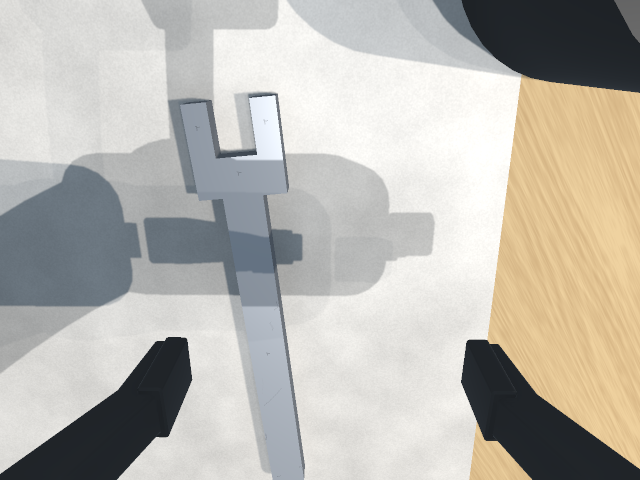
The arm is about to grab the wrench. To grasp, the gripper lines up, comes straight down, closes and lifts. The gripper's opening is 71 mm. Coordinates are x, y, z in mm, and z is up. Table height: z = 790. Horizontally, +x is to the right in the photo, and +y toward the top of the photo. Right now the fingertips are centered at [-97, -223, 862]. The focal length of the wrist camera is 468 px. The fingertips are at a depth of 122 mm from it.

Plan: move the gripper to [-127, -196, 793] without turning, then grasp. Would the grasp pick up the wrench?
Yes

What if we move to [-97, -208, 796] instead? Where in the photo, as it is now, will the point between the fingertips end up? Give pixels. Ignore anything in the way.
[326, 221]

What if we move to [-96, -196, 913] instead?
[337, 420]

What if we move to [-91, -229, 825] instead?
[344, 308]

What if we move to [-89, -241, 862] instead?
[354, 415]

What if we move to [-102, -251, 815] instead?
[312, 347]

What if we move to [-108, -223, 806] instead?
[297, 268]

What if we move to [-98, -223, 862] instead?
[321, 360]

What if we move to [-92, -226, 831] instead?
[342, 311]
